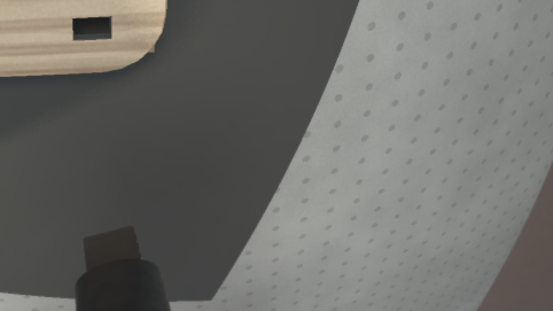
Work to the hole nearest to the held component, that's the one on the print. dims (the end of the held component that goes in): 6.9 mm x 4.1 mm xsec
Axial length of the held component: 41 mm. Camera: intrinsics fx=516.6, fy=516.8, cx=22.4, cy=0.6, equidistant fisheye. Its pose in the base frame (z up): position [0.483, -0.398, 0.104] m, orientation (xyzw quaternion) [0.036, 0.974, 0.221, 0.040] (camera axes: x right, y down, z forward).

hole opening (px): [92, 28]
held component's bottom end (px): [111, 240]
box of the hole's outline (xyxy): [73, 17, 110, 40]
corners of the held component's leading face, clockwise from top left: [82, 237], [132, 224], [138, 243], [90, 256]
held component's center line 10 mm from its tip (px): [120, 295]
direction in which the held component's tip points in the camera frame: [0.02, -0.31, 0.95]
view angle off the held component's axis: 45°
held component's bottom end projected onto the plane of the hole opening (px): [93, 48]
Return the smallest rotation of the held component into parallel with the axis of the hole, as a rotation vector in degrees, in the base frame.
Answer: [-7, 3, 0]
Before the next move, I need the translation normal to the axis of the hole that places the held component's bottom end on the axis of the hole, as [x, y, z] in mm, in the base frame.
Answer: [0.1, -4.8, 0.0]
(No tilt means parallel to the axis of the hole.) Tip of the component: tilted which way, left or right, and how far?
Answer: 4° to the left
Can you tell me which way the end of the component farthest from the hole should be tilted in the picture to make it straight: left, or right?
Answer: Left
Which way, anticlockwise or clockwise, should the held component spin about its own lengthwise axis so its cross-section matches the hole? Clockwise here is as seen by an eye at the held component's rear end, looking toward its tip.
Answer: clockwise
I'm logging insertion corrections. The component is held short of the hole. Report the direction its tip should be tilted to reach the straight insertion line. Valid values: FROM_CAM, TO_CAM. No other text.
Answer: TO_CAM
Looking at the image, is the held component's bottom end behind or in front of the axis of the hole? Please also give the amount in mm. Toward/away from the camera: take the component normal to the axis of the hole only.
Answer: behind, 4.8 mm
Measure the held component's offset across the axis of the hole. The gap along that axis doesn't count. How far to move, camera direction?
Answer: 4.8 mm toward the camera.
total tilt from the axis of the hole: 8°
